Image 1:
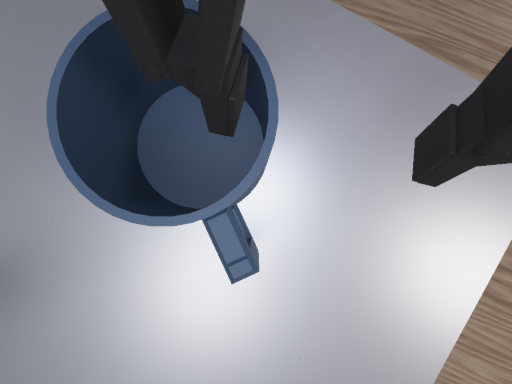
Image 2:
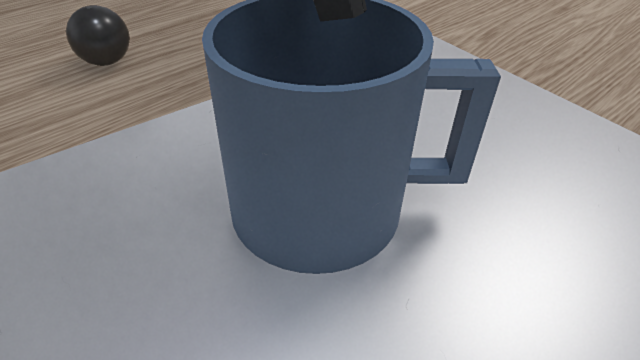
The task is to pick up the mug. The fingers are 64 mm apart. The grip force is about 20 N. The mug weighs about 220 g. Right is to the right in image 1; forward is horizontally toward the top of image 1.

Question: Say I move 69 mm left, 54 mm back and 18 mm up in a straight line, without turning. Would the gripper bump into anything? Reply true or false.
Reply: false
